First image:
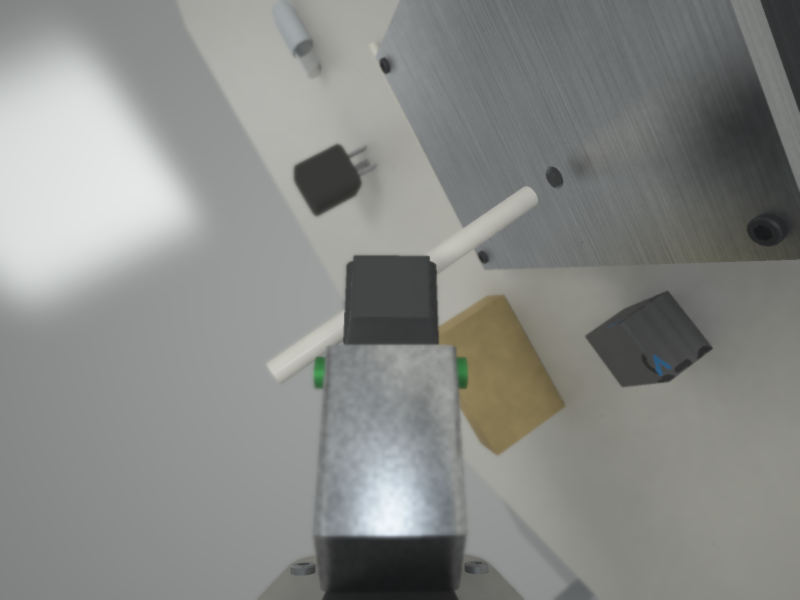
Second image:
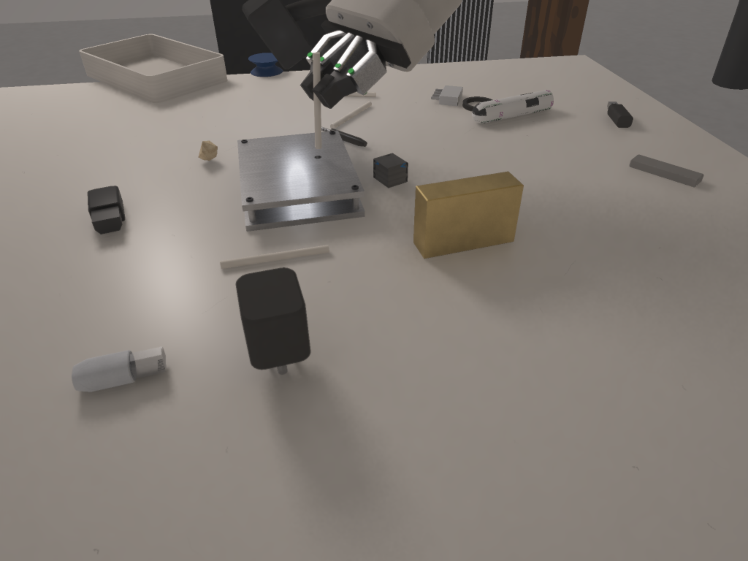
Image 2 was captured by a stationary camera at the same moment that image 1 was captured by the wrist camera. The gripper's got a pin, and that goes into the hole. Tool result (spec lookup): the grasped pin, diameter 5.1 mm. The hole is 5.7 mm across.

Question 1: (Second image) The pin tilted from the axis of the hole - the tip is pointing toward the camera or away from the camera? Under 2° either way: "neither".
Toward
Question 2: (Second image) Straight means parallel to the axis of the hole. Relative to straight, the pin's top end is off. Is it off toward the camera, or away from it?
away
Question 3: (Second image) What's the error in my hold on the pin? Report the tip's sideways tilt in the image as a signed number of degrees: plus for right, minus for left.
-3°
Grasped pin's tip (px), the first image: (529, 196)
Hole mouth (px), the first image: (554, 177)
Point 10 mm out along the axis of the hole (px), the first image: (520, 197)
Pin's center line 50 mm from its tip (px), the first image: (351, 319)
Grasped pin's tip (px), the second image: (318, 147)
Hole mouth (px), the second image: (318, 157)
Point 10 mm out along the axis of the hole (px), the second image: (317, 145)
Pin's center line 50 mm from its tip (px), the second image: (316, 80)
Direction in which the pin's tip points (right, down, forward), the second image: [-0.04, 0.82, 0.57]
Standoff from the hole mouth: 8 mm
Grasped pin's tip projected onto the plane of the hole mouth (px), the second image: (319, 157)
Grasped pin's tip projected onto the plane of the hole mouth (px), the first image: (555, 181)
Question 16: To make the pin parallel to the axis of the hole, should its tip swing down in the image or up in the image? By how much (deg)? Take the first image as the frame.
Down, 4°
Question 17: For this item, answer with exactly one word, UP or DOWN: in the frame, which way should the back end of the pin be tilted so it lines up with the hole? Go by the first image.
UP
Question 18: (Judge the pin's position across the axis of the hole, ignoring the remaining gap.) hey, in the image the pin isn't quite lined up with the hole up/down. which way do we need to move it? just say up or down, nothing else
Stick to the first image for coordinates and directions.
up
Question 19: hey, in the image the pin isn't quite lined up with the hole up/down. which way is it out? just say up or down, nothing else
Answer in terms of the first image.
down
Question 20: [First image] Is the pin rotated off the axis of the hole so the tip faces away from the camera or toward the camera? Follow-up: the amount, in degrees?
Away, 2°
